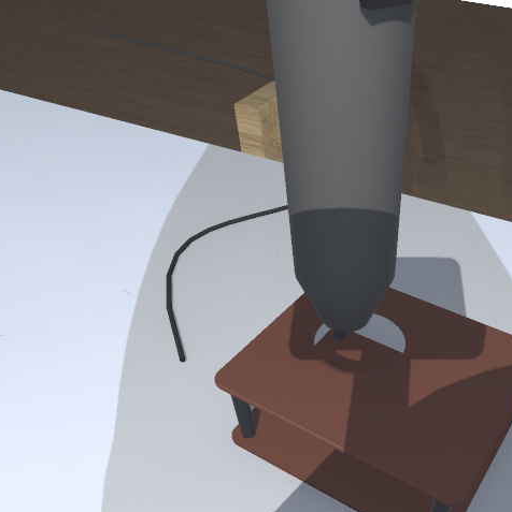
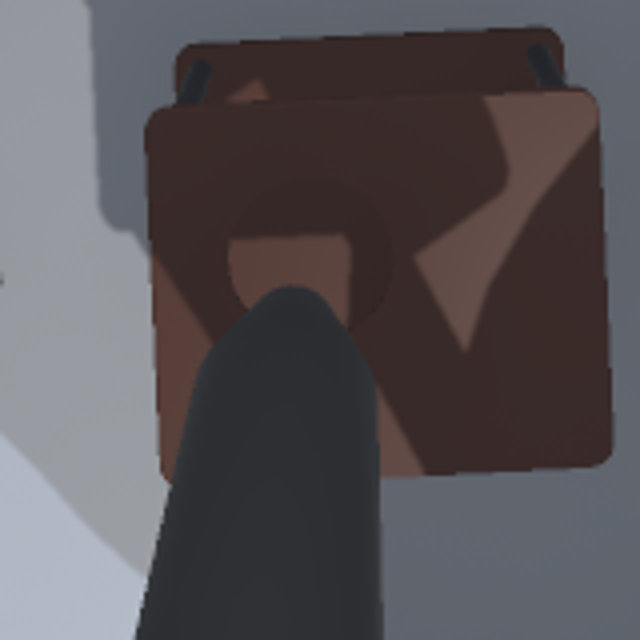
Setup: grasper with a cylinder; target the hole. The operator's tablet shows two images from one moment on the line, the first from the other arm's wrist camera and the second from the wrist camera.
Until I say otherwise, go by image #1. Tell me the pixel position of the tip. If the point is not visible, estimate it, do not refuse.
[345, 316]
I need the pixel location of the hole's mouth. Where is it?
[359, 337]
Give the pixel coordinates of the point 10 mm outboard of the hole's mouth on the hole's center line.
[360, 314]
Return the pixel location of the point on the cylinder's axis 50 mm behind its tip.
[343, 146]
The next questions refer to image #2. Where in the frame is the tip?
[292, 328]
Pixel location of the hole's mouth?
[310, 262]
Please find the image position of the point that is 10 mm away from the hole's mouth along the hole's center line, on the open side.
[308, 299]
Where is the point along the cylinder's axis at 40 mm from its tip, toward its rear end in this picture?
[270, 545]
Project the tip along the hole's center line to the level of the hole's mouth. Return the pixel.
[296, 286]
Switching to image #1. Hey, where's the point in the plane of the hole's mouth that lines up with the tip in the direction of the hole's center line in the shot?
[345, 342]
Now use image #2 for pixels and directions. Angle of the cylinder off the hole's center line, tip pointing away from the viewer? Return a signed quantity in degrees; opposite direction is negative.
0
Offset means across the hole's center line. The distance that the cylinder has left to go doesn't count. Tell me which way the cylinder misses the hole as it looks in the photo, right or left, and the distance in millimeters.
Left, 2.2 millimeters
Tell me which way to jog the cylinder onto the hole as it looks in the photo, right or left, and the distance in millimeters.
Right, 2.2 millimeters
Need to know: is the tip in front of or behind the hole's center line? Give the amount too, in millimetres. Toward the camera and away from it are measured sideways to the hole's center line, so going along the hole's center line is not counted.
Behind, 4.6 mm
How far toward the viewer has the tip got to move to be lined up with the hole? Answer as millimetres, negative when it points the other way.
+4.6
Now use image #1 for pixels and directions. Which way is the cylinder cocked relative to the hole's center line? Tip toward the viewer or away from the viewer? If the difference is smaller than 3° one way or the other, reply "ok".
ok
